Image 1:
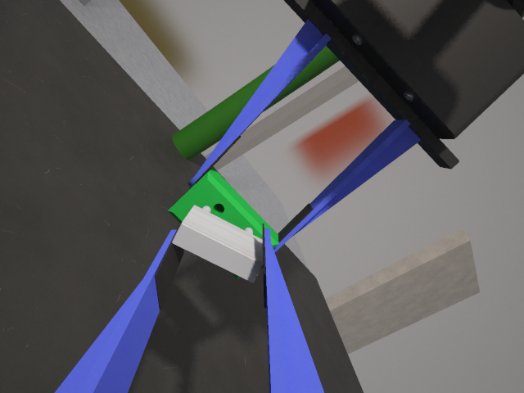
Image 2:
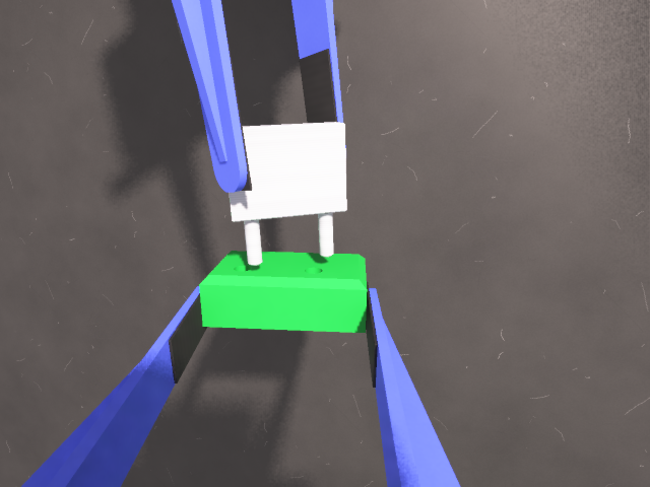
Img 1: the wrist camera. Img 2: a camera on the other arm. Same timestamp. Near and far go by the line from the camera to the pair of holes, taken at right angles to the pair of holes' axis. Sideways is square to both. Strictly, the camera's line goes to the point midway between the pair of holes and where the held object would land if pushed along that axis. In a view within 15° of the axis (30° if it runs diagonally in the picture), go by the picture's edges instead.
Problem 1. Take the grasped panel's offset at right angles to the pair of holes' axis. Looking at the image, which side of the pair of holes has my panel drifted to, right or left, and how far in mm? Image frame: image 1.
Left, 4 mm

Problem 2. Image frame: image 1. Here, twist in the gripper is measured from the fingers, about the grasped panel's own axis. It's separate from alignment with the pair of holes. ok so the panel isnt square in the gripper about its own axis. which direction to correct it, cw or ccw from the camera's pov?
ccw

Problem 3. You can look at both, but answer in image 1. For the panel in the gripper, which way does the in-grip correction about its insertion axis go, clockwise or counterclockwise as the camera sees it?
counterclockwise

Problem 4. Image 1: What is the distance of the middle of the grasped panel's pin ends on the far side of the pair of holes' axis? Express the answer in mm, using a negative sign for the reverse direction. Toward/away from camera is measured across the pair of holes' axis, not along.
-2

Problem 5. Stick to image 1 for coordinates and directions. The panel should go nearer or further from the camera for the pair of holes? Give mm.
Further, 2 mm.

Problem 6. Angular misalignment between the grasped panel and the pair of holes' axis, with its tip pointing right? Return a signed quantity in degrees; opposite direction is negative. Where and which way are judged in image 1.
-3

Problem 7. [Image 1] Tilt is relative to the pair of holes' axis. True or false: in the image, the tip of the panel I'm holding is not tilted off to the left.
False

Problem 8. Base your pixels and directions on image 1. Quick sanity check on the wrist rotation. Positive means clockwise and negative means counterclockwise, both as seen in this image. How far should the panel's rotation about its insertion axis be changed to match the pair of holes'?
18°

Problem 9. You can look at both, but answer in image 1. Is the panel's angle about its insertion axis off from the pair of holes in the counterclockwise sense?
Yes.
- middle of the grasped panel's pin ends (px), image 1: [227, 220]
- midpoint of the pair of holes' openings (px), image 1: [234, 225]
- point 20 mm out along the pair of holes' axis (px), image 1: [229, 239]
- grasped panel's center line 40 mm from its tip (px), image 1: [218, 253]
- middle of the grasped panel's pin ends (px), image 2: [291, 259]
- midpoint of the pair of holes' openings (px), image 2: [277, 269]
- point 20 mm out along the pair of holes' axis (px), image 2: [276, 206]
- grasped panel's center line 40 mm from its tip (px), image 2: [283, 125]
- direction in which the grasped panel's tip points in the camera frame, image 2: [0.04, 0.95, 0.31]
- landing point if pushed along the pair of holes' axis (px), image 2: [291, 270]
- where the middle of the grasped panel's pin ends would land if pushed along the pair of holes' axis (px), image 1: [228, 218]
